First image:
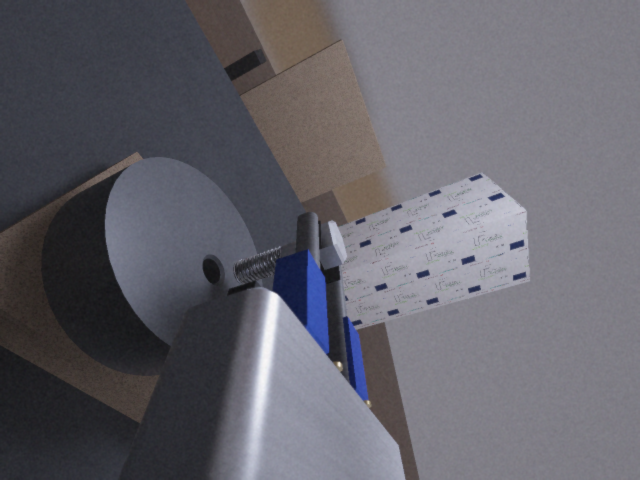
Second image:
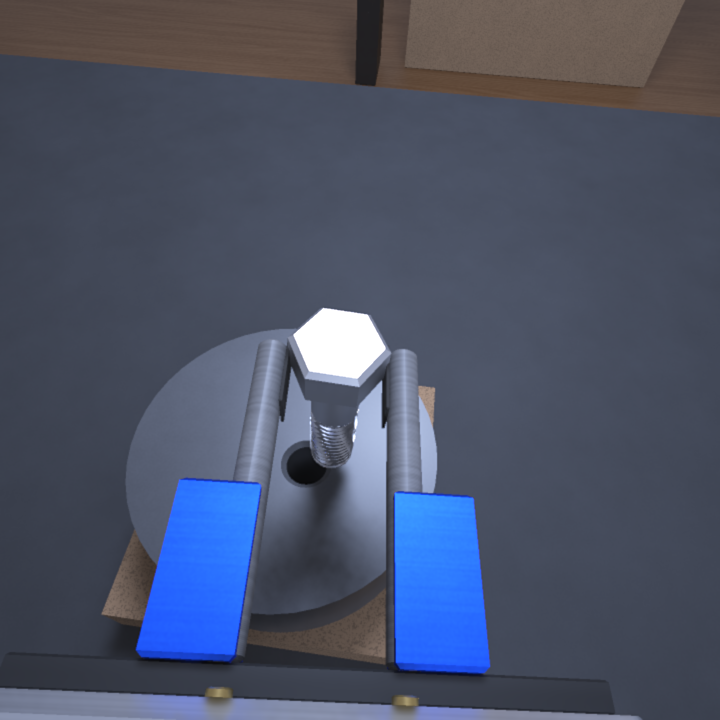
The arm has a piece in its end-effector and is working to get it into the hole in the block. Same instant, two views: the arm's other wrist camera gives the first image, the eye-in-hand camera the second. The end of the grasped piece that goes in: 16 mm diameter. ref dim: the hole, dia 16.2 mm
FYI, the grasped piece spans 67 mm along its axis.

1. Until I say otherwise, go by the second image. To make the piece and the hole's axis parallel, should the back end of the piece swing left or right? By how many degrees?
Left, 3 deg

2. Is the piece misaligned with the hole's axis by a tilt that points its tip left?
Yes

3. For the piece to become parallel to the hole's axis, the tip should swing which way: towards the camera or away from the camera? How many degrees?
0 deg
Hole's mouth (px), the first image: (214, 269)
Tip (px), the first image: (239, 273)
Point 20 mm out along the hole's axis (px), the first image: (241, 259)
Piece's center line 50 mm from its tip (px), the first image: (313, 249)
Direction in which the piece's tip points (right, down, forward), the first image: [-0.93, 0.31, 0.22]
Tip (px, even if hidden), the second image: (331, 449)
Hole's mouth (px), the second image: (306, 463)
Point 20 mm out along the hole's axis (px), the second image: (303, 440)
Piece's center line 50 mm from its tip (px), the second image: (337, 375)
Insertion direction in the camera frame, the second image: [-0.03, 0.59, 0.81]
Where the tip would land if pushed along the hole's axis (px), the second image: (331, 462)
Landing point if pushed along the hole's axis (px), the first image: (224, 278)
